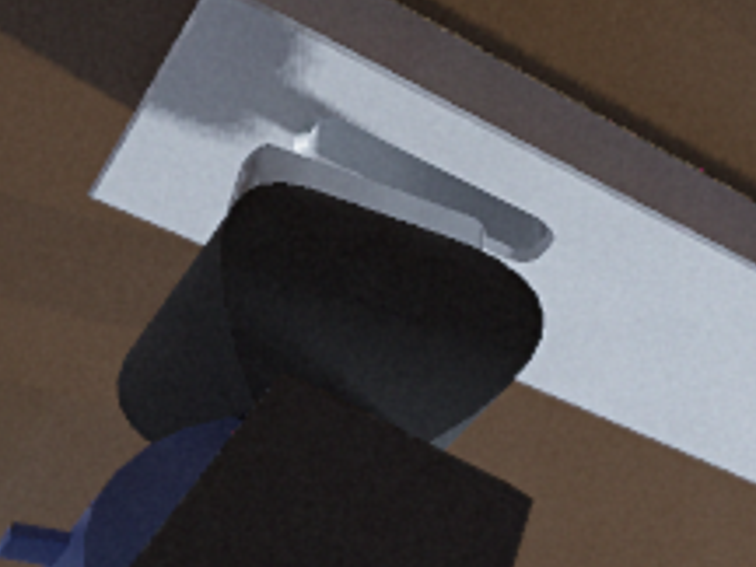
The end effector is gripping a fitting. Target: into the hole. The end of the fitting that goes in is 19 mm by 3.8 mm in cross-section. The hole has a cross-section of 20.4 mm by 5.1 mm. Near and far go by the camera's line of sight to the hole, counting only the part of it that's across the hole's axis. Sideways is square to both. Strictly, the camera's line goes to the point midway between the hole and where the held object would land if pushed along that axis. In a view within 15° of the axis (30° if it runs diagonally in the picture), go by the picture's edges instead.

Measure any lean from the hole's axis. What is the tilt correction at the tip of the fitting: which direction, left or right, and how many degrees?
Right, 9°
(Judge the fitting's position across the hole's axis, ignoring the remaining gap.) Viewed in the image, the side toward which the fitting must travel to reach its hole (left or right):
Right
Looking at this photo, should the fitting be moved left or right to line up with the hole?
It should be moved right.
